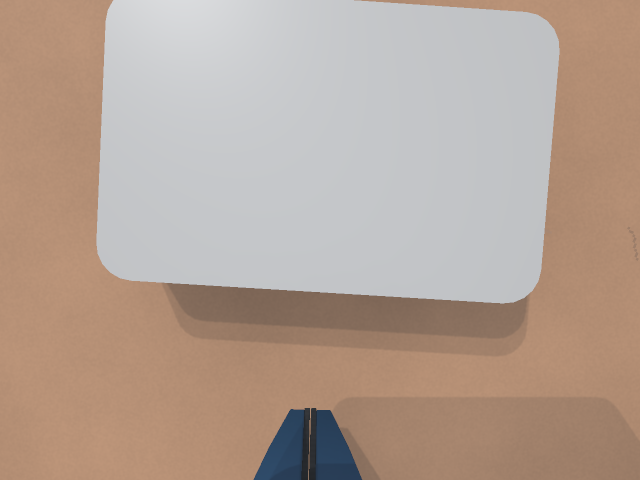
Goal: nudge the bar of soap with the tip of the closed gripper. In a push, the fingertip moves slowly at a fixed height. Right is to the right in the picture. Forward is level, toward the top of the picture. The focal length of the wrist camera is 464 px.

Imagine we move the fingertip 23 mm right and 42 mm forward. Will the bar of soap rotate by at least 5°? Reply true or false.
true

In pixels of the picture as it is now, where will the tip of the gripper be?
[415, 235]

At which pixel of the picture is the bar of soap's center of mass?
[325, 156]
